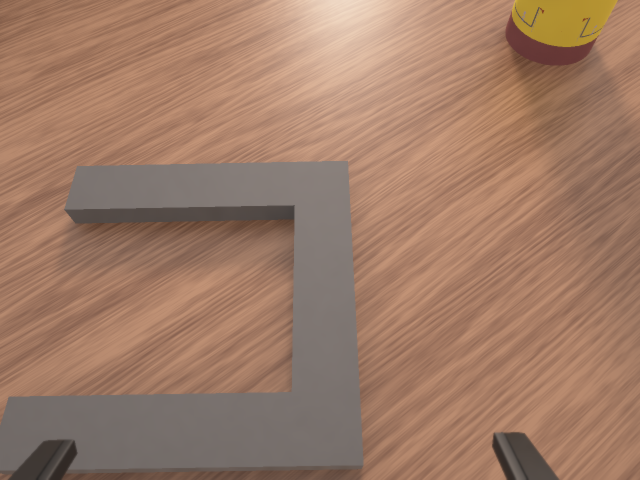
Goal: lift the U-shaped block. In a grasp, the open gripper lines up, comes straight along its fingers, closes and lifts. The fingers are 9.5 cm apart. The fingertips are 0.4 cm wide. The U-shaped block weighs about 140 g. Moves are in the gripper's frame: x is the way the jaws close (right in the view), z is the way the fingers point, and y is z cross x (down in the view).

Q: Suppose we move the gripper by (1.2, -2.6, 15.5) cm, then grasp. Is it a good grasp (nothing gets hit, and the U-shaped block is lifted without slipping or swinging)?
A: No
